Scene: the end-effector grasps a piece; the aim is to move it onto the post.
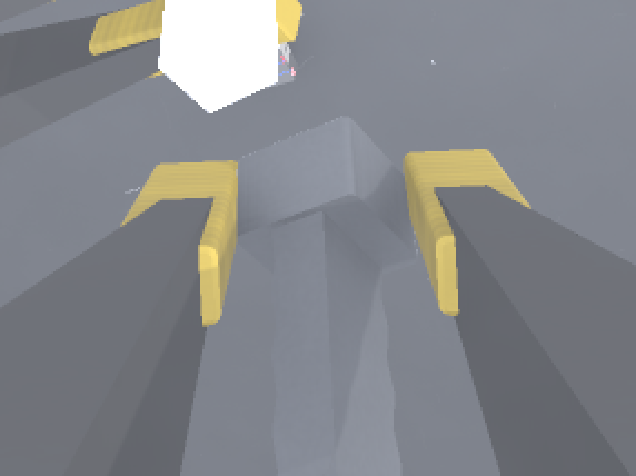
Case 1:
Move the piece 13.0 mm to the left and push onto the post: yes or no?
No. Turn the piece 3° anticlockwise, as seen from its tail end. Then make that move, and push it straight on.

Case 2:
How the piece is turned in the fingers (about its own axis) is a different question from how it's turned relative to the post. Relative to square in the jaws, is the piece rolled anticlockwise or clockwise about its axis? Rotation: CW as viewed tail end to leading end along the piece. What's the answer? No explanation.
Anticlockwise

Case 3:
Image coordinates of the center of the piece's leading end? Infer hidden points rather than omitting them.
[323, 170]

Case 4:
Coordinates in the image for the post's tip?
[218, 74]

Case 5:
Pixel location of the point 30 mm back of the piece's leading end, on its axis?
[337, 423]

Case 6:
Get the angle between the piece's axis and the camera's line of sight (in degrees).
53°

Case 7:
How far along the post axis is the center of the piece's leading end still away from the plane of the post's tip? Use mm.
15.1 mm

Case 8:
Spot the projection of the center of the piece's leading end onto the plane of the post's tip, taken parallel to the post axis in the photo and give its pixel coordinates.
[318, 74]

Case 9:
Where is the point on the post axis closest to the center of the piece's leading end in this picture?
[214, 170]
